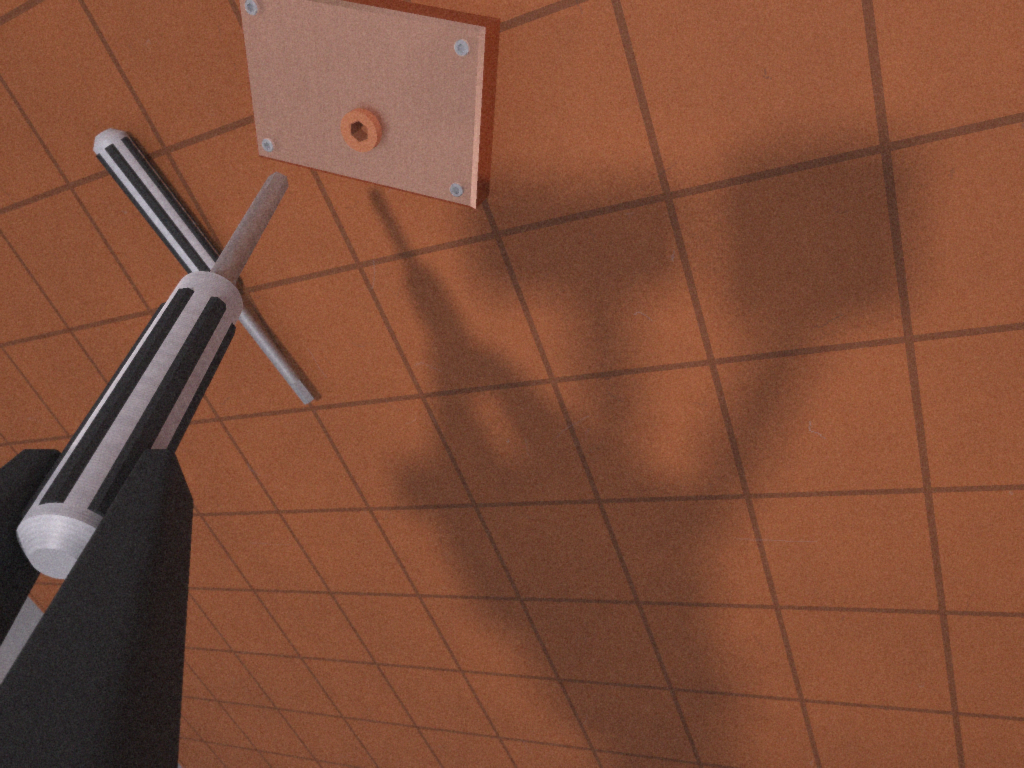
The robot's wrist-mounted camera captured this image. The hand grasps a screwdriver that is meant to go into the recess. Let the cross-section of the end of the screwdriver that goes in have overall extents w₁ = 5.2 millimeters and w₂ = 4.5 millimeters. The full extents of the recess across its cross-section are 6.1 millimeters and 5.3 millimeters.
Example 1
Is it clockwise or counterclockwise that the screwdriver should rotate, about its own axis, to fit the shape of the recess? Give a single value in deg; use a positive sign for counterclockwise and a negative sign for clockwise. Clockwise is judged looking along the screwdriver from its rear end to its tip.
-5
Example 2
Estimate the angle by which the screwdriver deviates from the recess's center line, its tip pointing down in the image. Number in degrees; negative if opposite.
-12
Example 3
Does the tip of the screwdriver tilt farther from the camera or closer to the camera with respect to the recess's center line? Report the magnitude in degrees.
farther, 16 degrees
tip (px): [278, 180]
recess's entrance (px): [358, 132]
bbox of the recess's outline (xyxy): [350, 121, 367, 142]
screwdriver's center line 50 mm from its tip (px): [216, 287]
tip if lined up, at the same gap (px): [279, 181]
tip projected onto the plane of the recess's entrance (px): [358, 131]
